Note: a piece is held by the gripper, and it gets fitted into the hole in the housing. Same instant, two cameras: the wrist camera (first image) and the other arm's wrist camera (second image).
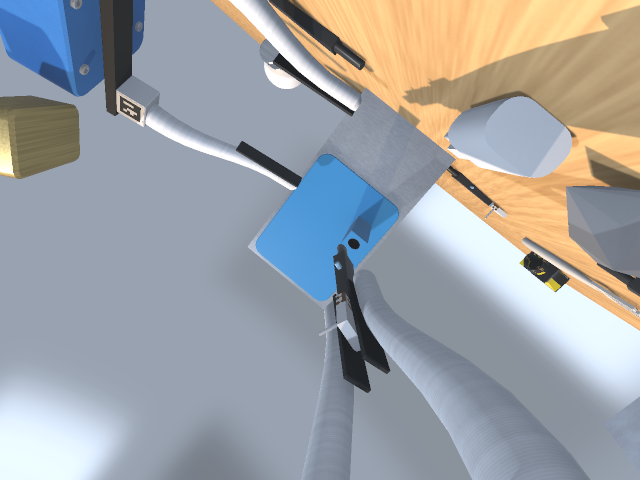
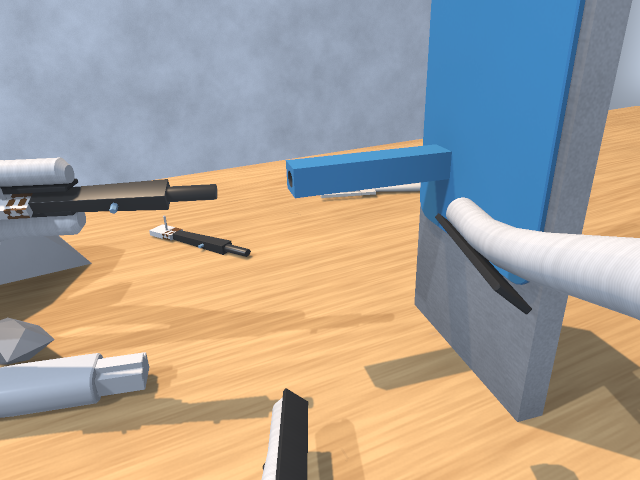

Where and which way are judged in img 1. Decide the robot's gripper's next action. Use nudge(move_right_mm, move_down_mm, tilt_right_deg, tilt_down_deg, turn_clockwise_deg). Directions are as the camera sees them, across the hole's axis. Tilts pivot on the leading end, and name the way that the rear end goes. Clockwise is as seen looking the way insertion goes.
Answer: nudge(3.5, 2.6, -9, -7, -21)
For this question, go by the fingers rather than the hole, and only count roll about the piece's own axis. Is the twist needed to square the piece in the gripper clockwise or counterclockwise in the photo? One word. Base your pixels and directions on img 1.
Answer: counterclockwise
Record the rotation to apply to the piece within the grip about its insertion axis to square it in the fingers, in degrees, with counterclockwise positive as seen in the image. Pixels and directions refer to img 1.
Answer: +21.2°
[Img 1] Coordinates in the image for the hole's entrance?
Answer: [353, 243]
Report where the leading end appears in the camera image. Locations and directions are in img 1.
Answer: [341, 249]
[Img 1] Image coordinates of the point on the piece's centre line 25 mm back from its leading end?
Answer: [344, 271]
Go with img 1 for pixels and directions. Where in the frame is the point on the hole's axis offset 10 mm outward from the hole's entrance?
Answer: [352, 248]
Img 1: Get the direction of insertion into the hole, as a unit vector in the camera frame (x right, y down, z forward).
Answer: [0.19, -0.20, 0.96]
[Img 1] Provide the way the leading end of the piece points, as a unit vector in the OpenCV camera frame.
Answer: [0.04, -0.32, 0.95]
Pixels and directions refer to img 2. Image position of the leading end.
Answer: [216, 191]
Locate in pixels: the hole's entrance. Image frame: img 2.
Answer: [290, 178]
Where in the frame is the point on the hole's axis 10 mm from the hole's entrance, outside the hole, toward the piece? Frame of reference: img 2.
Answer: [258, 182]
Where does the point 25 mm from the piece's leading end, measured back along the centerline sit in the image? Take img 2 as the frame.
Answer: [129, 196]
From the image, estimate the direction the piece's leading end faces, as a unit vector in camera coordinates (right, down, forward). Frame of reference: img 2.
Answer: [1.00, -0.06, 0.06]
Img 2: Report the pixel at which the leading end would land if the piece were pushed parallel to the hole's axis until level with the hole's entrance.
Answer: [293, 182]
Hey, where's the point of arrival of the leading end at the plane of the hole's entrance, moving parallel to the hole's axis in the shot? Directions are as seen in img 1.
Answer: [347, 238]
